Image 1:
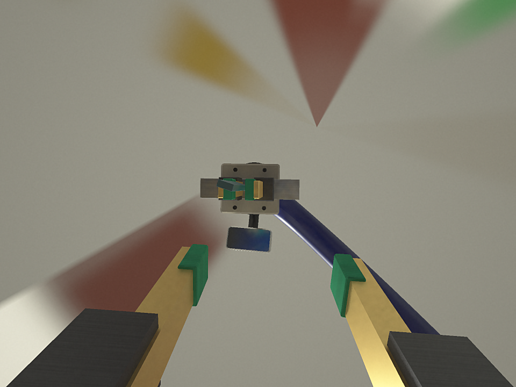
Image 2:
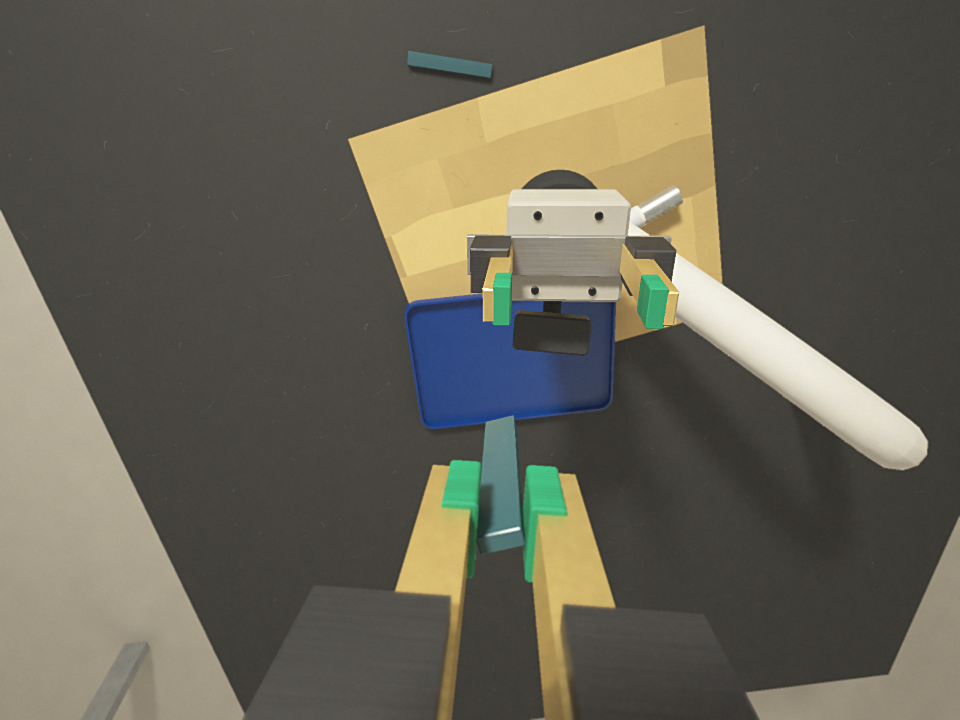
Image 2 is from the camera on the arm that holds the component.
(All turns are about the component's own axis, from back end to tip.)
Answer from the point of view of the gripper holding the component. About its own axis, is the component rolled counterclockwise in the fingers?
yes
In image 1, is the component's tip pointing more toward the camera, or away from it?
toward
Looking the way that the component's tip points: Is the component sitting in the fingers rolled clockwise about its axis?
no
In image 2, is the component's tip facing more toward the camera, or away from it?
away
